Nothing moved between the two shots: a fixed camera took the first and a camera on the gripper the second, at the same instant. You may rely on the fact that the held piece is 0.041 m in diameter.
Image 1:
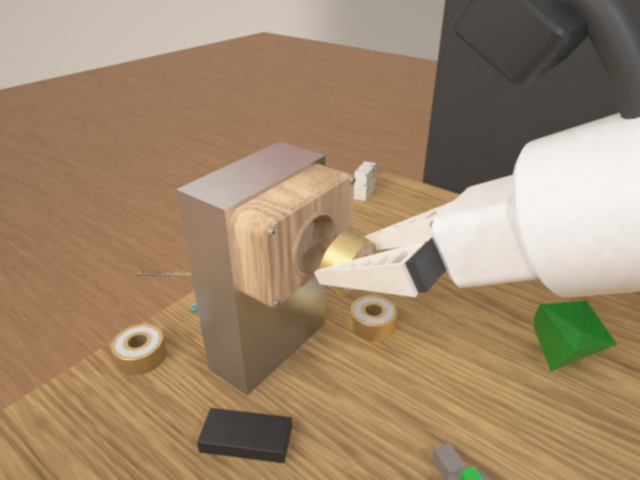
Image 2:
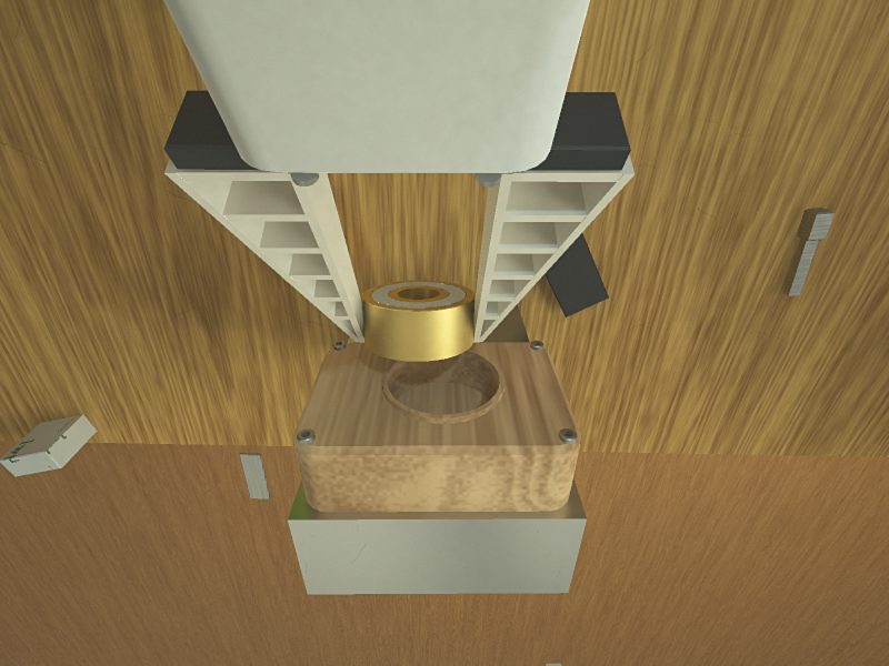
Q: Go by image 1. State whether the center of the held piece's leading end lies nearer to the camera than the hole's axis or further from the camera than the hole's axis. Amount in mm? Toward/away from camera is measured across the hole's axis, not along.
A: further, 13.5 mm

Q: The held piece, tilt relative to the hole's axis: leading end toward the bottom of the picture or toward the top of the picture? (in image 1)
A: up

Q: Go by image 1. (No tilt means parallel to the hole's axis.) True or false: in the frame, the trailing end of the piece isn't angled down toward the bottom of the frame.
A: False

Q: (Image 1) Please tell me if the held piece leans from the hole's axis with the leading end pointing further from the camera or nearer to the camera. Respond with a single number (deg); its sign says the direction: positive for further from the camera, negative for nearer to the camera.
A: -6

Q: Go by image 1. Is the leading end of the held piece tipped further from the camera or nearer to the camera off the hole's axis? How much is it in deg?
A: nearer, 6°
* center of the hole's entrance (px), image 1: (316, 244)
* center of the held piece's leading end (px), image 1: (336, 256)
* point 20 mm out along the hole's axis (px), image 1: (341, 255)
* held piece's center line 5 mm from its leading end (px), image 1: (342, 259)
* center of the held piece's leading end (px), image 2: (419, 339)
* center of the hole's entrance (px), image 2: (443, 377)
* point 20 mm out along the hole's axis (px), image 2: (443, 330)
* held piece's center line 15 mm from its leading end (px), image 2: (418, 301)
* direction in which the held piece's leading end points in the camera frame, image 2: [0.00, 0.94, 0.35]
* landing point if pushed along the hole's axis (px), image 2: (420, 362)
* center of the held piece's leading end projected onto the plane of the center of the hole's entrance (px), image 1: (324, 251)
